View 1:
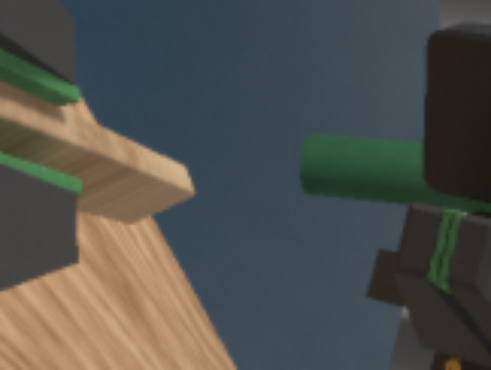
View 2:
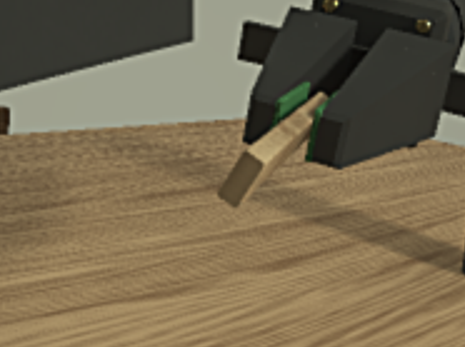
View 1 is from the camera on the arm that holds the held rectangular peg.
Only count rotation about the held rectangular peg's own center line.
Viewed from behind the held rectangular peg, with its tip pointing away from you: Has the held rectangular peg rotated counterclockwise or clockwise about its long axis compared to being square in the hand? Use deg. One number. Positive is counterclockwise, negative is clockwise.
+20.5
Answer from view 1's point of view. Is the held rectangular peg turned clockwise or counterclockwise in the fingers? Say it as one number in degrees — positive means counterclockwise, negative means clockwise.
+20.5
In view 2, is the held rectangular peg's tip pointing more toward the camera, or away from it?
Toward
